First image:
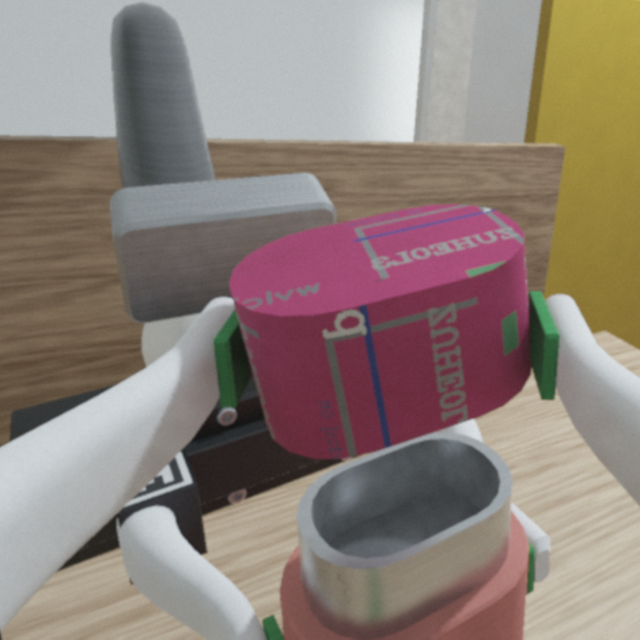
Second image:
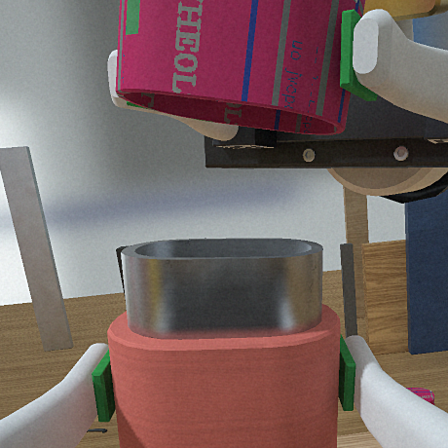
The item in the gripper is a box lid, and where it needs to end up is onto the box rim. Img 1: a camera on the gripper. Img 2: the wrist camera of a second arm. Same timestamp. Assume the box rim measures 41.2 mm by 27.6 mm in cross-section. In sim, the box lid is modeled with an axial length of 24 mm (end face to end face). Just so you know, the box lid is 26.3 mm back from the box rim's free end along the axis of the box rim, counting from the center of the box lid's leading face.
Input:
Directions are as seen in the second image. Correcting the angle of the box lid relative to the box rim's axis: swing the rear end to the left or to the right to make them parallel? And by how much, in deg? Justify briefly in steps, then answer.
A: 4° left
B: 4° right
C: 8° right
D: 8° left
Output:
Leading end at (233, 115)
20 mm back along its center line: (244, 5)
If it were straight, that would be at (229, 3)
The difference has a component of 14.9 px to the right
At about 5.28 px/mm, that's 14.9 / 5.28 = 2.8 mm
Its rear end leans asin(2.8 / 20) = 8° that way, so its leading end points to the left
Final answer: D

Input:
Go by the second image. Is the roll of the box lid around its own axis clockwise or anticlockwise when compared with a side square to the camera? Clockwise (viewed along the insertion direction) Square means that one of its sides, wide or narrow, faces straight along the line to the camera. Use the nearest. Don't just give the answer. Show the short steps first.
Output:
Across its leading end, its midline runs from (128, 101) to (344, 129)
Square to the camera, that would run from (116, 95) to (340, 133)
So it's rolled about 16° clockwise
Final answer: clockwise

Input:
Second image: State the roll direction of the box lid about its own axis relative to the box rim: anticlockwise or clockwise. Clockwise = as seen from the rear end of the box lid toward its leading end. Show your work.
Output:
Across its leading end, its midline runs from (128, 101) to (344, 129)
Matched to the box rim, that would run from (117, 96) to (342, 133)
So it's rolled about 13° clockwise
Final answer: clockwise

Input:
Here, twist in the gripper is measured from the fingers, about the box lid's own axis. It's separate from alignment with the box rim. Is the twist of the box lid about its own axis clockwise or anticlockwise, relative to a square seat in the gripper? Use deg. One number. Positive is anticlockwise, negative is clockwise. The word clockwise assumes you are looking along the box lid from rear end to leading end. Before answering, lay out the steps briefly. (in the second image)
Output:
Across its leading end, its midline runs from (128, 101) to (344, 129)
Square in the fingers, that would run from (147, 108) to (337, 123)
So it's rolled about 17° anticlockwise
Final answer: 17

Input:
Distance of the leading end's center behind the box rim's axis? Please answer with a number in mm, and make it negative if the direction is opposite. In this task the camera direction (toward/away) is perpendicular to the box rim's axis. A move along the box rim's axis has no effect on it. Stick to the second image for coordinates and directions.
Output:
2.3

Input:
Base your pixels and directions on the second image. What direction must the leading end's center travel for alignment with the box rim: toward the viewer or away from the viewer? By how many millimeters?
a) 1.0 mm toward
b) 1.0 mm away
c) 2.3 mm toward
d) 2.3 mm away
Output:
c
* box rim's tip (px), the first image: (409, 490)
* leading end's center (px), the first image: (402, 378)
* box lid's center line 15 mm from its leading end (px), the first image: (389, 302)
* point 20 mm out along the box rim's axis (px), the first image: (408, 399)
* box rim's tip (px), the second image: (225, 247)
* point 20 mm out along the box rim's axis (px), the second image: (221, 147)
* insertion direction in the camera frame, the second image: [0.00, 0.97, 0.25]
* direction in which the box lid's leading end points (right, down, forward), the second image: [-0.14, 0.96, 0.23]
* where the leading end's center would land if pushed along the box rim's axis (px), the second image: (237, 245)
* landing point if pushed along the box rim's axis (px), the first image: (403, 503)
